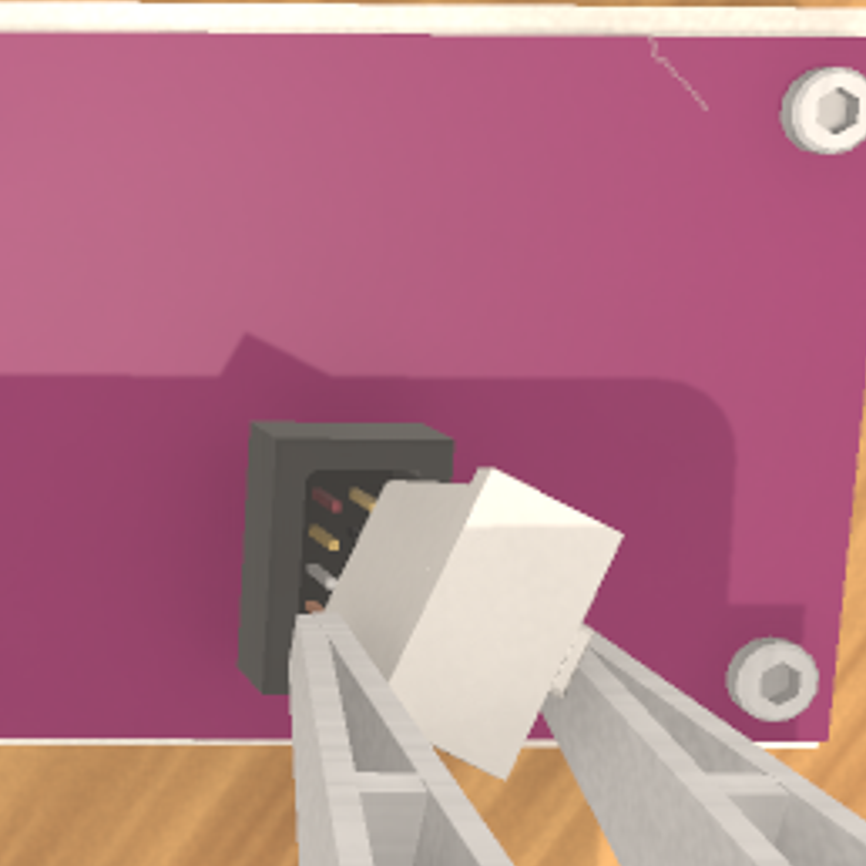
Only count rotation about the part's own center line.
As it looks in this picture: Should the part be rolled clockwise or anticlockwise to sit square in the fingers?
anticlockwise
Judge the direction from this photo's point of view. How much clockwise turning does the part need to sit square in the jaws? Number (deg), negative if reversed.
-26.2
